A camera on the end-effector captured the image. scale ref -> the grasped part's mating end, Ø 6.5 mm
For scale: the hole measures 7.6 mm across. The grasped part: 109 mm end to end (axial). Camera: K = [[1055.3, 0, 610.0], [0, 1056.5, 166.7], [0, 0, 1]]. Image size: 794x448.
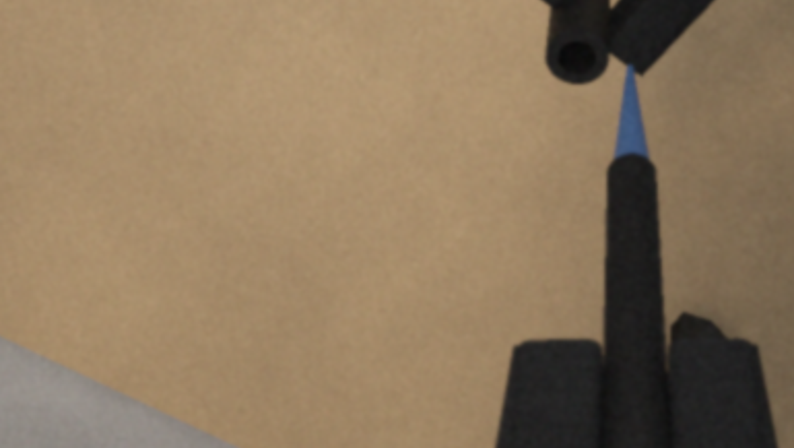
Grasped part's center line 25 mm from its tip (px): [631, 132]
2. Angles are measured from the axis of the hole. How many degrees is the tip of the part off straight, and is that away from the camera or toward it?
6°, away from the camera
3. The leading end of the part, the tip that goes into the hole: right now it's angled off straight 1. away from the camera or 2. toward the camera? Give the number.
1
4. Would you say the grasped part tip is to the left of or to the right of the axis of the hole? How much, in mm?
10.3 mm right
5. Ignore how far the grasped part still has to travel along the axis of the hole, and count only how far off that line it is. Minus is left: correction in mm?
-10.3 mm
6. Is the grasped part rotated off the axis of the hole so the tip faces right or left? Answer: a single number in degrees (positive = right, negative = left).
0
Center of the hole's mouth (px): [577, 57]
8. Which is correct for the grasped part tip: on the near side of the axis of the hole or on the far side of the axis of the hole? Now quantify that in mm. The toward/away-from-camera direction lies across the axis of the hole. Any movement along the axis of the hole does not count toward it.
0.7 mm to the far side
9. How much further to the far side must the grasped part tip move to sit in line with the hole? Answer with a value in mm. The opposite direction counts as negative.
-0.7
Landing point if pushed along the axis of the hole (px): [629, 62]
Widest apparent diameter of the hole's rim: 39 px
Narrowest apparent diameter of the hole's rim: 33 px
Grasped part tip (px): [629, 67]
